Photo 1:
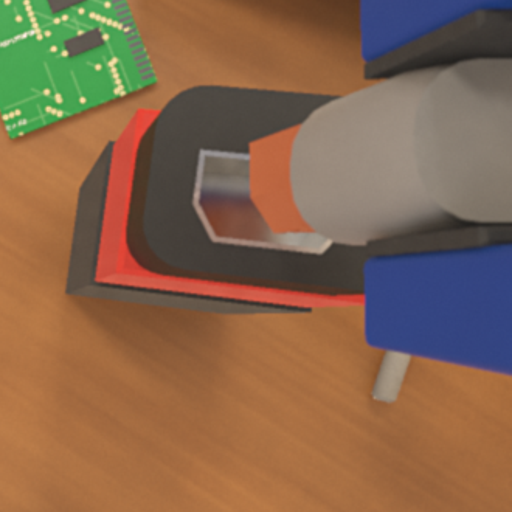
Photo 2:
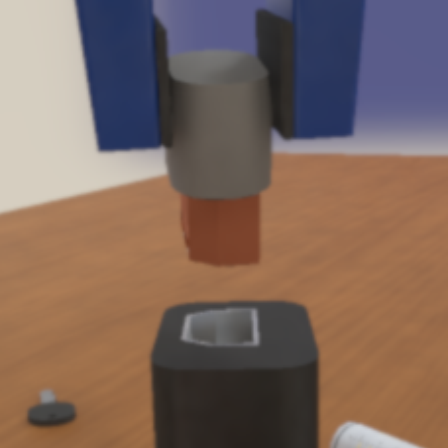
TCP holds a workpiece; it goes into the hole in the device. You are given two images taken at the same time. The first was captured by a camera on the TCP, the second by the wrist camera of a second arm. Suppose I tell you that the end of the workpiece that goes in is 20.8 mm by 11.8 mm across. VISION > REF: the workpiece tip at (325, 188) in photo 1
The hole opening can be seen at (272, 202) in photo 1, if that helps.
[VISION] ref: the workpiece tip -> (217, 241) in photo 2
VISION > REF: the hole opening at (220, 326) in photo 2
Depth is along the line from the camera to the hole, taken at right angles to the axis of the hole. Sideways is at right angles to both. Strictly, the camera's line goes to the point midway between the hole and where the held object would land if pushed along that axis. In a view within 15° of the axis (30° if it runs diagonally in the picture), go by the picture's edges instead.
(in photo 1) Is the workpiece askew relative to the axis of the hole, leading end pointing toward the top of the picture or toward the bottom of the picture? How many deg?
Up, 6°

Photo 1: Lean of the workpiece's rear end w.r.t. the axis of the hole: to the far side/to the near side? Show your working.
If it were straight, the workpiece would be seen about 21° from end-on
It's seen about 34° from end-on
Its rear end leans 34 - 21 = 13° to the far side, so its leading end points to the near side
=> Far side

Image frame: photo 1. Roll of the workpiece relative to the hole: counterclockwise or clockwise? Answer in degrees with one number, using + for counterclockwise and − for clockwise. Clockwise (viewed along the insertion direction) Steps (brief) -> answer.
Across its leading end, its midline runs from (324, 143) to (326, 232)
Matched to the hole, that would run from (331, 143) to (319, 232)
So it's rolled about 9° counterclockwise
=> 9

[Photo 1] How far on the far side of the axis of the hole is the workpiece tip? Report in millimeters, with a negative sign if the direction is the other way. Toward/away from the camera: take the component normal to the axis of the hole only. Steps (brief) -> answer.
Photo 1: leading end at (325, 188), hole at (272, 202)
Photo 2: leading end at (217, 241), hole at (220, 326)
Let g be the gap along the axis, d the offset away from photo 1's camera, and s the offset downward in photo 1
s ≈ 0.9 mm
In photo 1 it looks 6.4 mm out along the axis: 0.31 g + 0.95 d - 0.01 s = 6.4
In photo 2 it looks 15.3 mm out along the axis: 0.96 g - 0.25 d - 0.14 s = 15.3
Solving: g = 16.4 mm, d = 1.4 mm
=> 1.4
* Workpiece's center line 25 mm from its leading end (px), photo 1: (476, 153)
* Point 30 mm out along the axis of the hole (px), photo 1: (354, 168)
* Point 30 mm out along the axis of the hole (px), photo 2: (216, 165)
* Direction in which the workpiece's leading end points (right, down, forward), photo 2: [0.01, 0.89, 0.46]
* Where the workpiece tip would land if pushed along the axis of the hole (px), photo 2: (220, 329)
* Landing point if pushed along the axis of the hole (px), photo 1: (284, 204)
